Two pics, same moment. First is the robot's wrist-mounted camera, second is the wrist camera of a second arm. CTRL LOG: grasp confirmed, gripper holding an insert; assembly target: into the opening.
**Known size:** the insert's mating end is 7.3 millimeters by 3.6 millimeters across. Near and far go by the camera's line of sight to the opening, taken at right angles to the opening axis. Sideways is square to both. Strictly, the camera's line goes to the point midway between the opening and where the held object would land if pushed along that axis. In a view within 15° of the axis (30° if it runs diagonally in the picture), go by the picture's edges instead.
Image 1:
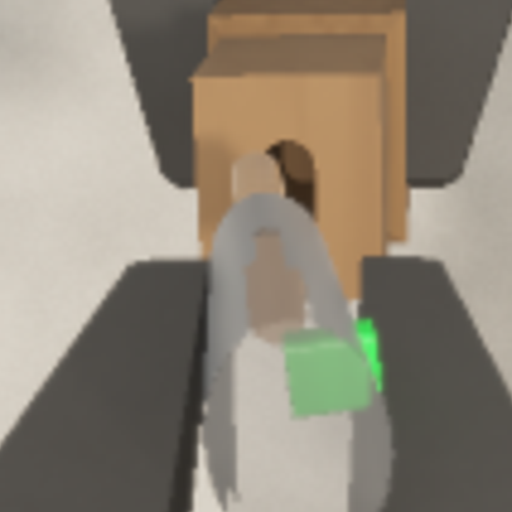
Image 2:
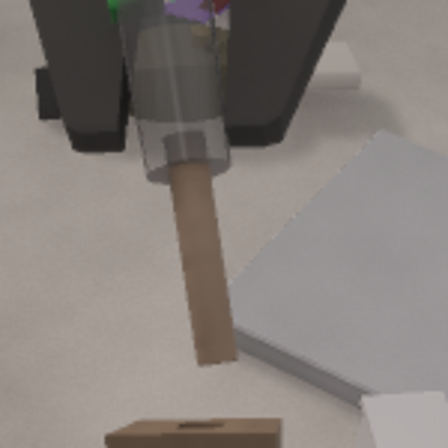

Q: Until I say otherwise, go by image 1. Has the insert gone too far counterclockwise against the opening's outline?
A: Yes
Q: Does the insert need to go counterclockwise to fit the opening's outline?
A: No
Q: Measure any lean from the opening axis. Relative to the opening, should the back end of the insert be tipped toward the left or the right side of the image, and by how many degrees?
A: Toward the left side, 8 degrees
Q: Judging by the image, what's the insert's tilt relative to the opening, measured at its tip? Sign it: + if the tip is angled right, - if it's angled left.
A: -8°
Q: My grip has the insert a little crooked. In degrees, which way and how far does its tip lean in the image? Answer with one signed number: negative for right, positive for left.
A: 8°
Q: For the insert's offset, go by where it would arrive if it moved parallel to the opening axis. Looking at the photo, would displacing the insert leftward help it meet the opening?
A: No
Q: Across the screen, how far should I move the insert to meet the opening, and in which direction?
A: 1.9 mm to the right
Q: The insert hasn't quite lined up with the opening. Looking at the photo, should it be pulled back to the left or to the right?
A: It should be pulled back to the right.
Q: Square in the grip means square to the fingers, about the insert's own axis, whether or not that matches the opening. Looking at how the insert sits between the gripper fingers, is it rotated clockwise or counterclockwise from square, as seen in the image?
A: Counterclockwise
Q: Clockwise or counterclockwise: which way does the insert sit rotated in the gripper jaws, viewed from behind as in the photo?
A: Counterclockwise
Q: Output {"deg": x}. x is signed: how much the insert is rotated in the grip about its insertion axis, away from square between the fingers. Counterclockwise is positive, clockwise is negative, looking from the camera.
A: {"deg": 5}
